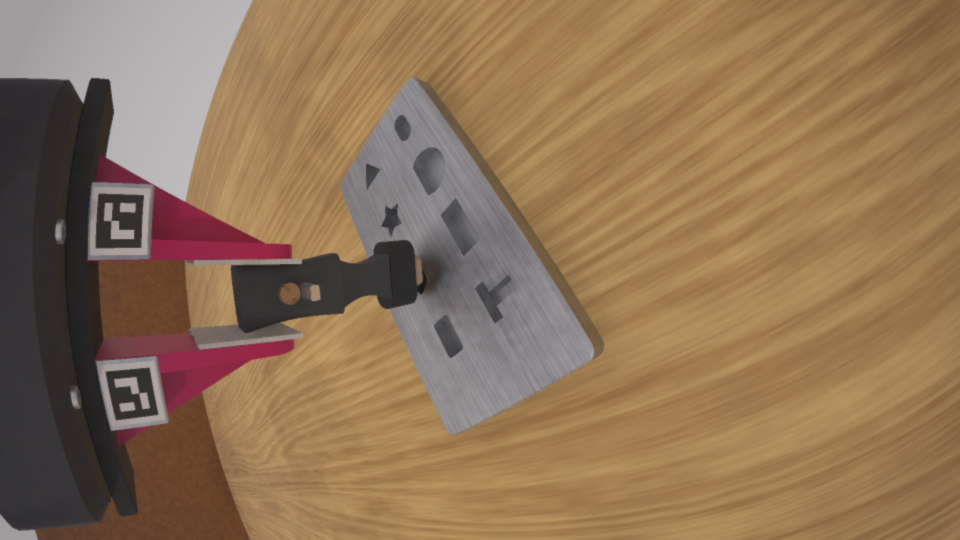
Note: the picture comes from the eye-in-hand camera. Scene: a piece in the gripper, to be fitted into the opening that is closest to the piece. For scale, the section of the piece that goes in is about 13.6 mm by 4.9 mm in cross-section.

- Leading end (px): (418, 270)
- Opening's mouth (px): (416, 273)
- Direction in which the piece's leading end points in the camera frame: [0.66, -0.12, 0.74]
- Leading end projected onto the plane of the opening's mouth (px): (419, 270)
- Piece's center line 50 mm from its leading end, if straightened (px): (294, 273)
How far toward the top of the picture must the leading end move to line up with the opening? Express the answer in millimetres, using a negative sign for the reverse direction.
-1.2
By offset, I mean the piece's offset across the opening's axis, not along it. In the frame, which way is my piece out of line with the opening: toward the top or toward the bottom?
top
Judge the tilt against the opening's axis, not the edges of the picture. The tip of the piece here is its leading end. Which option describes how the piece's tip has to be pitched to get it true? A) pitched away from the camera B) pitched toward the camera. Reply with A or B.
A
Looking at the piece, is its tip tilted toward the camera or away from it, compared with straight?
toward
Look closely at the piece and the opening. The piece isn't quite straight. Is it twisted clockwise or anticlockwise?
clockwise
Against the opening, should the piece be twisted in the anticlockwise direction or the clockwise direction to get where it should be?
anticlockwise
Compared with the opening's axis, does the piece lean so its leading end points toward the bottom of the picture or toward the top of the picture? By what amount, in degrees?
Up, 5.6°
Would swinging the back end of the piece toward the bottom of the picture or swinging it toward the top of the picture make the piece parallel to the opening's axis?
Up
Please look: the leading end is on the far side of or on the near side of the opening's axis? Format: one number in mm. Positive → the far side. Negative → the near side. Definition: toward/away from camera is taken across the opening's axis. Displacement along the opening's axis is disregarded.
-1.8
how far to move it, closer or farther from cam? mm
farther, 1.8 mm
